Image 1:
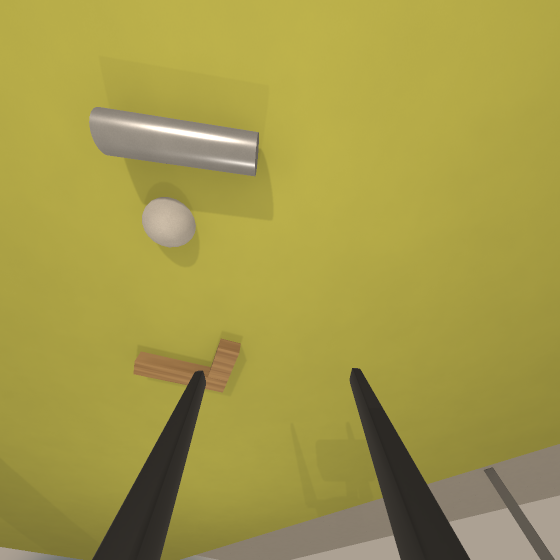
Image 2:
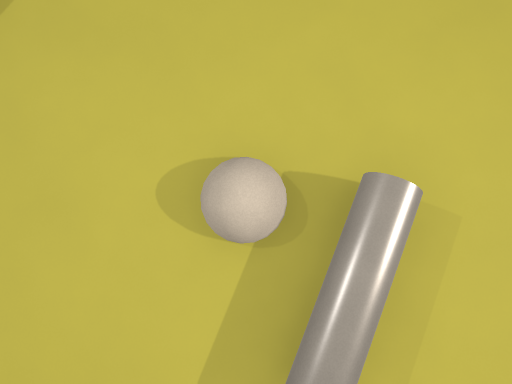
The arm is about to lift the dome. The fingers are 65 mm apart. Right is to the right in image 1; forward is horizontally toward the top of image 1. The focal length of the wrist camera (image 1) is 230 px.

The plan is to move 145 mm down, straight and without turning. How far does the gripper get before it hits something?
About 127 mm
